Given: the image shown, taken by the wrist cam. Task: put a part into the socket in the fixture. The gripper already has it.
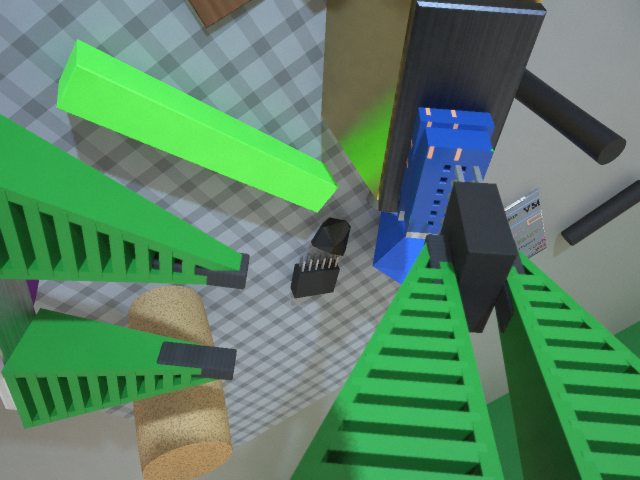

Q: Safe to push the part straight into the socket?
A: Not yet. Roll the part 2 degrees clockwise, as seen from its rear end. Move the part 3 mm to the left and 11 mm further from the camera. Then push it straight in.
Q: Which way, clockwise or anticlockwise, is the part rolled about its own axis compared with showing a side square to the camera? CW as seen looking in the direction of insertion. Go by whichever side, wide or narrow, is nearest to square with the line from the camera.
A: clockwise
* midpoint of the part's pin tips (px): [456, 201]
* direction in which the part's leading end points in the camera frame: [0.08, -0.70, 0.71]
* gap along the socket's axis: 16 mm
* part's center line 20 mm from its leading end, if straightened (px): [466, 248]
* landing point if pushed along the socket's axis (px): [450, 170]
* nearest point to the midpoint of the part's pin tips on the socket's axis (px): [451, 229]
